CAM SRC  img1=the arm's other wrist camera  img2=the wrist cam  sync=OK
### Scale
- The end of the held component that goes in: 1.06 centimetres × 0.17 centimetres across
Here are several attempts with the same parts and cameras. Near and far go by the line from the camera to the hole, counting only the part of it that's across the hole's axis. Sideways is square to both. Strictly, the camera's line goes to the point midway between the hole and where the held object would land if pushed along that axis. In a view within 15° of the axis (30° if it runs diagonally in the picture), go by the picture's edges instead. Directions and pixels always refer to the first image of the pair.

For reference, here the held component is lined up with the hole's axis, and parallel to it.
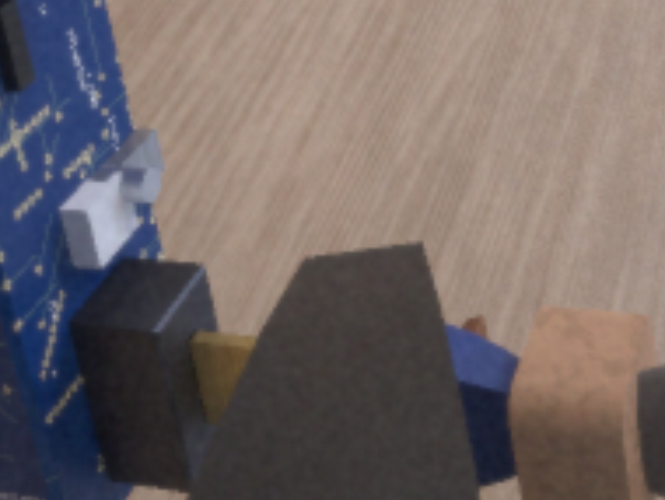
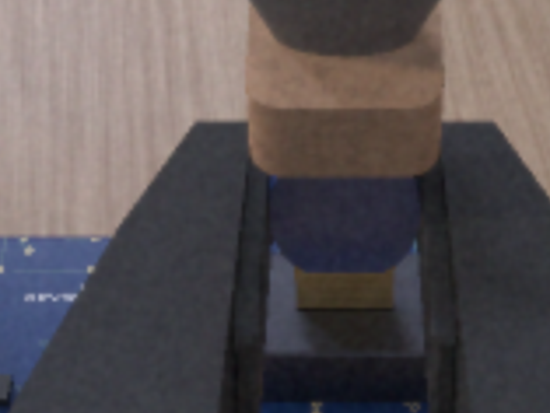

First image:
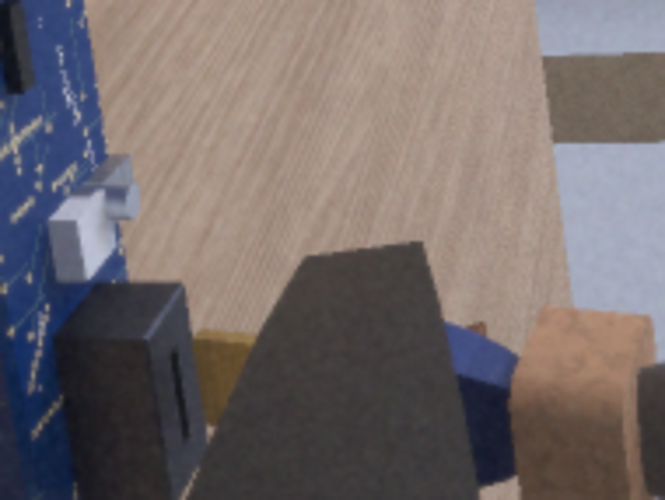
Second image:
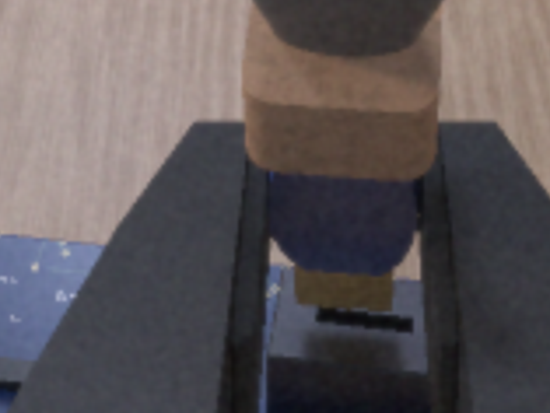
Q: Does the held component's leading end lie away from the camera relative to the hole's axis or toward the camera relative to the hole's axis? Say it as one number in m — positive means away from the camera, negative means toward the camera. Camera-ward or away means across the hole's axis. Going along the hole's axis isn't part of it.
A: -0.001
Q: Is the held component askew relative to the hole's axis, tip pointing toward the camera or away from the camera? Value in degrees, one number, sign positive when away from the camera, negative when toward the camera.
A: 7
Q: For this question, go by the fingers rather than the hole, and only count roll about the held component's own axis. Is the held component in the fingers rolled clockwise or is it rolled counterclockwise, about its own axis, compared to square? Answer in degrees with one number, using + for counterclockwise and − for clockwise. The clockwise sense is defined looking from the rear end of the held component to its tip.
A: -5
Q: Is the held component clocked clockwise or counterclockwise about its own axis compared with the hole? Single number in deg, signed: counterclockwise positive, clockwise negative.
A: 2

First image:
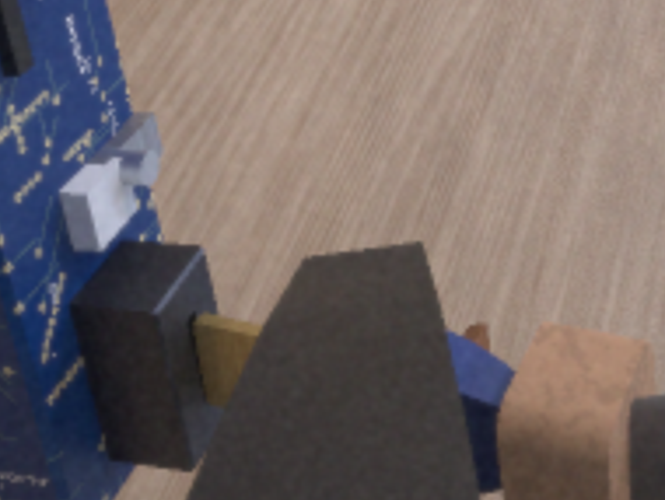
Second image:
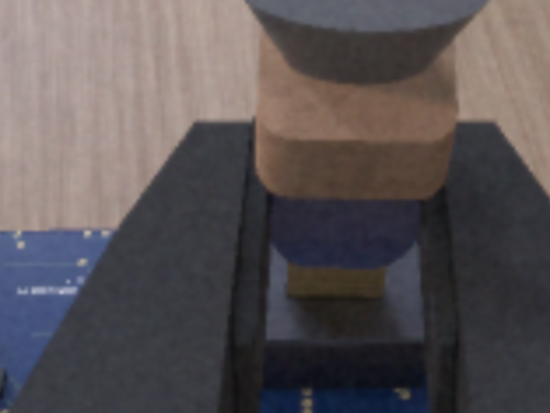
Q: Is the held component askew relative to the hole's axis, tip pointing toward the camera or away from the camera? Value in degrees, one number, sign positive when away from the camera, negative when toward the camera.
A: 2
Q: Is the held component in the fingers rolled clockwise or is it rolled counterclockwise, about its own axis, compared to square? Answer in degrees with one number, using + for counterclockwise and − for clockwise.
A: 0
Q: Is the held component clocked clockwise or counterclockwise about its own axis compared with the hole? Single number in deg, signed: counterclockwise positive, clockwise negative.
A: -1

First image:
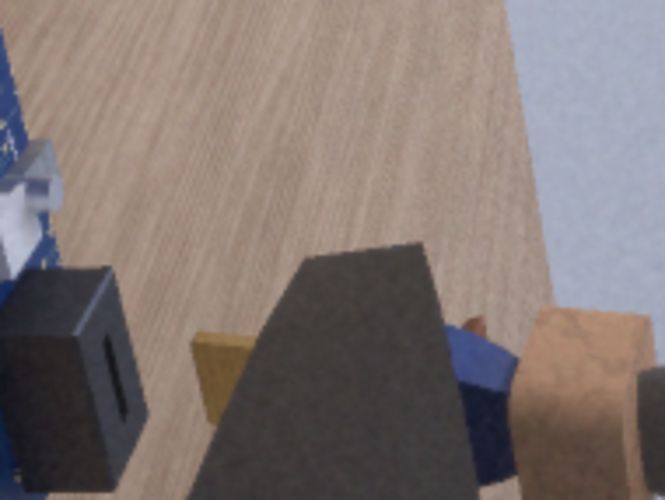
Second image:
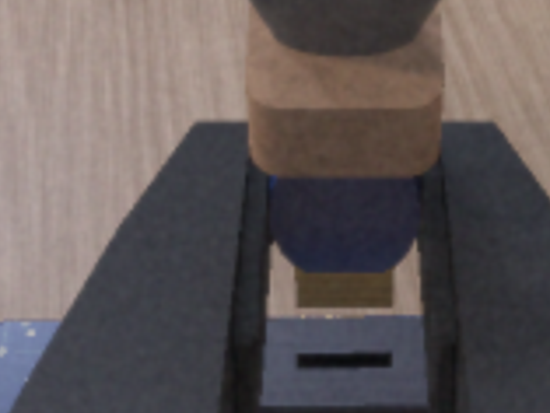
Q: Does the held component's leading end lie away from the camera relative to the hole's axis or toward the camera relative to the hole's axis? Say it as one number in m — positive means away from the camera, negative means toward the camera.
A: 0.000
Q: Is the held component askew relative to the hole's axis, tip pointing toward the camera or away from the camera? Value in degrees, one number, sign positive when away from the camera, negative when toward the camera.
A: 8
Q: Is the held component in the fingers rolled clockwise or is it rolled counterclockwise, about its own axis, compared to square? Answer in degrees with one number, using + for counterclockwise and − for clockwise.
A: 0
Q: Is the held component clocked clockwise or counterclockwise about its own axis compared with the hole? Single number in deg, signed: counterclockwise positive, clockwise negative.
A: -1

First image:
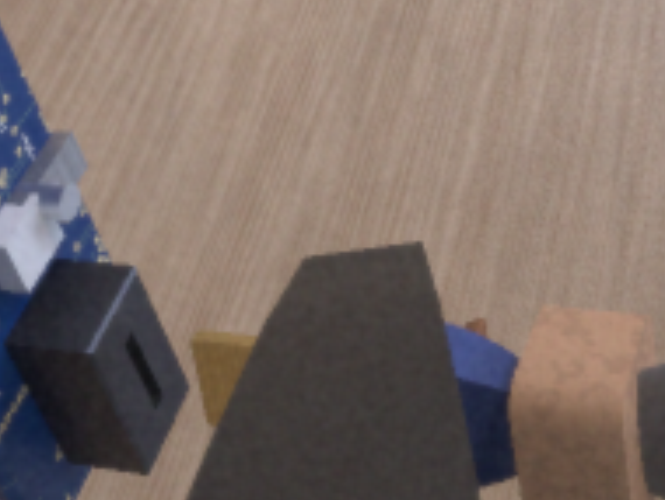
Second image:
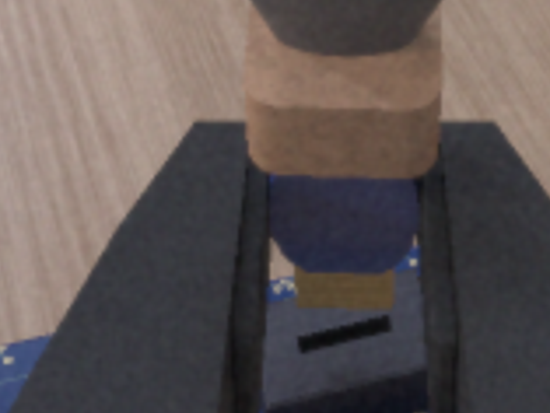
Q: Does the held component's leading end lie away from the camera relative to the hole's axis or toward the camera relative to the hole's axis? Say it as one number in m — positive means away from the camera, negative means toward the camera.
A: 0.000
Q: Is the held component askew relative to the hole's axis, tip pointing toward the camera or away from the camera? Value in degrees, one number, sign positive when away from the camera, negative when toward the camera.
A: 0
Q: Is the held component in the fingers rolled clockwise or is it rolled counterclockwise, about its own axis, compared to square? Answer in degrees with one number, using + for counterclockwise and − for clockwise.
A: -2
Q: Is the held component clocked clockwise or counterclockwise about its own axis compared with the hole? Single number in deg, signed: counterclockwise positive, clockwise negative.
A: -16

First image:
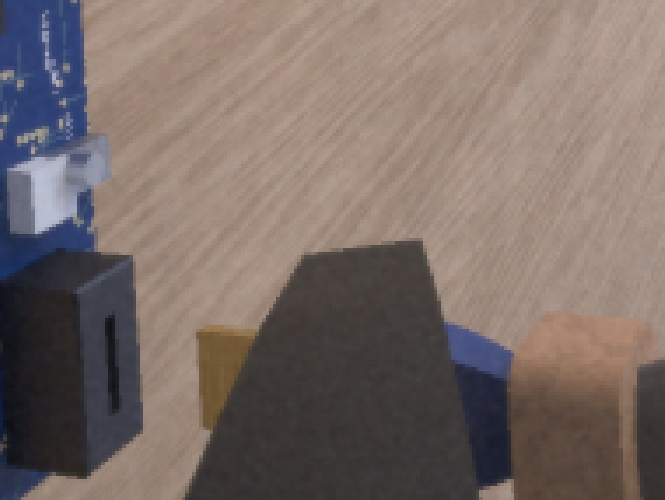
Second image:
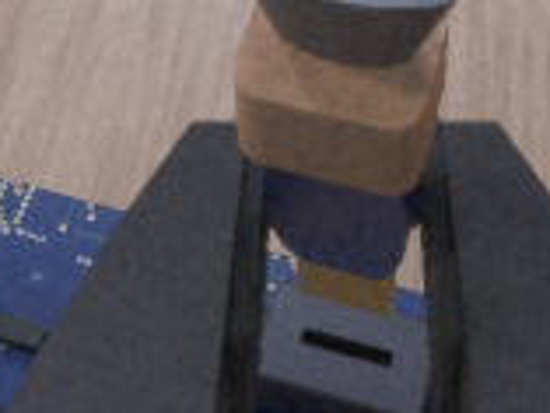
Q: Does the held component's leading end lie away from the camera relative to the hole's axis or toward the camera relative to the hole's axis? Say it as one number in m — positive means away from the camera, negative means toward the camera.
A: 0.000
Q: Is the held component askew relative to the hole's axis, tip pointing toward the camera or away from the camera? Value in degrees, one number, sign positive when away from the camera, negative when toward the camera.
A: 0
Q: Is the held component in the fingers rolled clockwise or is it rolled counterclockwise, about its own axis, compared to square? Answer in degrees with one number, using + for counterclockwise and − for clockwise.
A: -16
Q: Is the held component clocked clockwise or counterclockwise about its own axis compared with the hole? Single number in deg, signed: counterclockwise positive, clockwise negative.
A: 0
